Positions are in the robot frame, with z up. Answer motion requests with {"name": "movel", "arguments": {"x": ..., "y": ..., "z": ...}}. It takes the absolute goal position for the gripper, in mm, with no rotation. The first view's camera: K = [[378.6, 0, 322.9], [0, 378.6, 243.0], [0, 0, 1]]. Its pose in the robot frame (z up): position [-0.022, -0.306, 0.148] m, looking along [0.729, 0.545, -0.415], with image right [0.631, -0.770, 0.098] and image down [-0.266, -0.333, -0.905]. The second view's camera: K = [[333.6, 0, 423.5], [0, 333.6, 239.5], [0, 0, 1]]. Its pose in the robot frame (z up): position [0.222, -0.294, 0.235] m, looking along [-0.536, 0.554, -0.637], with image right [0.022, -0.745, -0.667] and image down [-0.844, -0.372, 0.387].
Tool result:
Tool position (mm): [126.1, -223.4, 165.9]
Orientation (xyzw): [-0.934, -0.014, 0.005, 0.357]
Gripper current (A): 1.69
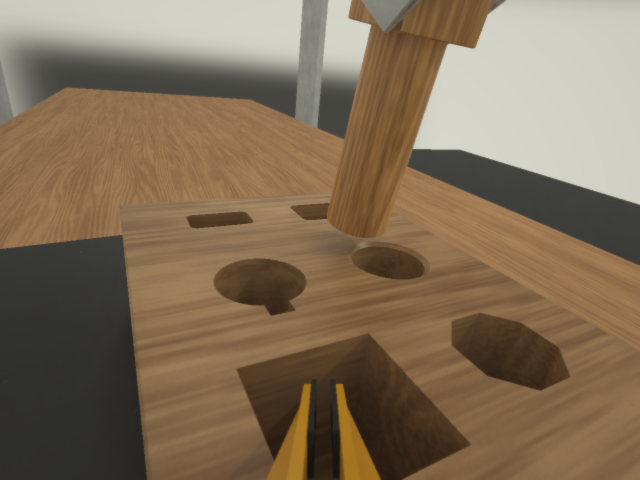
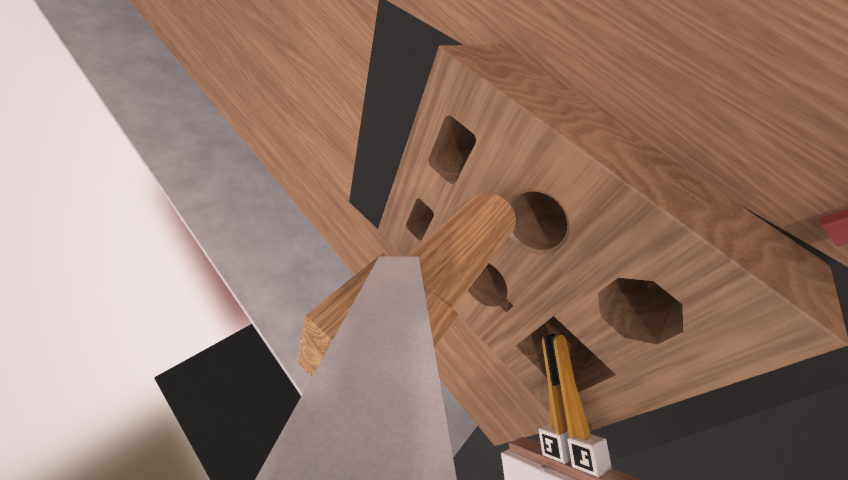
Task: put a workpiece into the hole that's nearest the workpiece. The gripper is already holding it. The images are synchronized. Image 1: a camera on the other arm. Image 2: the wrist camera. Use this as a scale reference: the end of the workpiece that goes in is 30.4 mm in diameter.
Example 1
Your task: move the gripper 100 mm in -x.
{"name": "movel", "arguments": {"x": 26.1, "y": -223.4, "z": 165.9}}

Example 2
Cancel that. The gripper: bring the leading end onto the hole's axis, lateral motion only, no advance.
{"name": "movel", "arguments": {"x": 125.8, "y": -244.8, "z": 165.9}}
